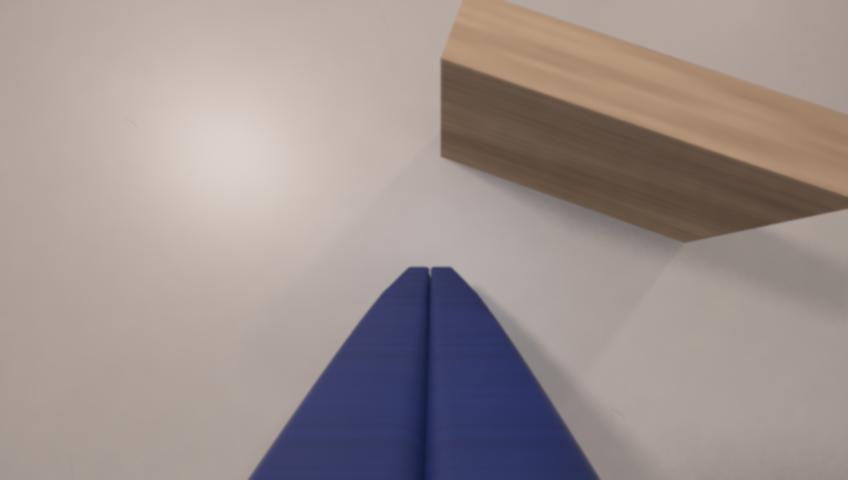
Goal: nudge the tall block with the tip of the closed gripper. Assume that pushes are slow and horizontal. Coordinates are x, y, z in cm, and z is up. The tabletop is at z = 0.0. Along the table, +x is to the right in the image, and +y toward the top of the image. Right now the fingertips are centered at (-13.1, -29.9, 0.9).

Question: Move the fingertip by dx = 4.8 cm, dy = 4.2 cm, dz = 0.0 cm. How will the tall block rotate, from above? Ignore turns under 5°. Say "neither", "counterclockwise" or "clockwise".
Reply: clockwise

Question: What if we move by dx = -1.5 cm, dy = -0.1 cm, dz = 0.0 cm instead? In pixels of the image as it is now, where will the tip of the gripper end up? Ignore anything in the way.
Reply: (369, 290)
